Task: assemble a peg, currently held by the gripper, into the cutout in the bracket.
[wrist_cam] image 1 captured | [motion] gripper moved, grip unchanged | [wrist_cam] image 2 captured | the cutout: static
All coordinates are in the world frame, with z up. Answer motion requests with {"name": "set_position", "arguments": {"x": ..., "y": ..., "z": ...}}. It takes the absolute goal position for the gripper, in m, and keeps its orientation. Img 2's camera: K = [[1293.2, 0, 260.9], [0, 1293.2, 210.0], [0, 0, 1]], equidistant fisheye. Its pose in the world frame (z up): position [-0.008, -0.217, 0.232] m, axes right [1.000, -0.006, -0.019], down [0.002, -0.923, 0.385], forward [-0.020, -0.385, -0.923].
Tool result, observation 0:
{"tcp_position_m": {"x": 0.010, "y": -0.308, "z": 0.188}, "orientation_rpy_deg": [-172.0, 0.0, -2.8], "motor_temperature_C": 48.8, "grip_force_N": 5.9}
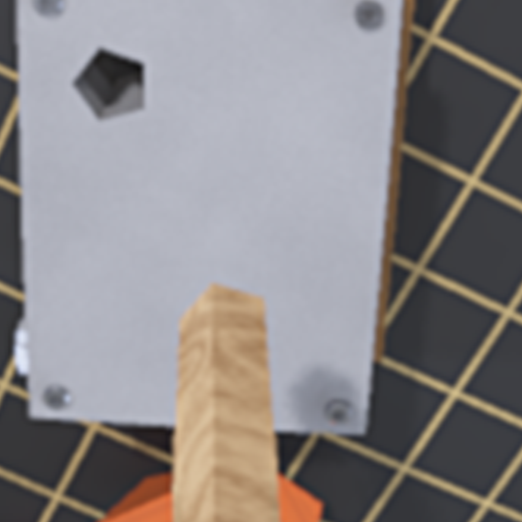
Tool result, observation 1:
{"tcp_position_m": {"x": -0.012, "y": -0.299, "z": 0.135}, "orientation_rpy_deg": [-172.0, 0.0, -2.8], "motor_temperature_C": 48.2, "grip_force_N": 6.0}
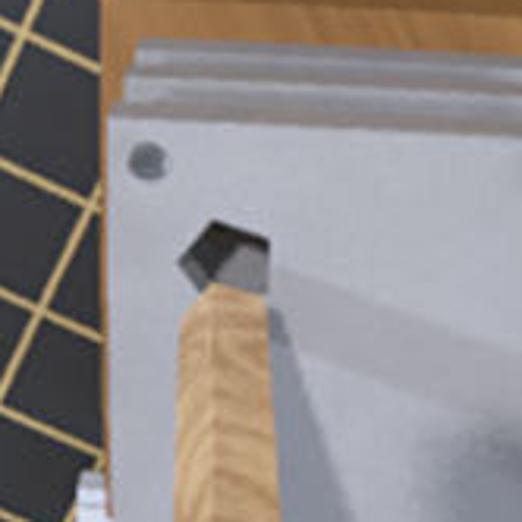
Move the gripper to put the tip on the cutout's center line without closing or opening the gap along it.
{"name": "set_position", "arguments": {"x": -0.012, "y": -0.296, "z": 0.135}}

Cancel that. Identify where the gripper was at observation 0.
{"x": 0.010, "y": -0.308, "z": 0.188}
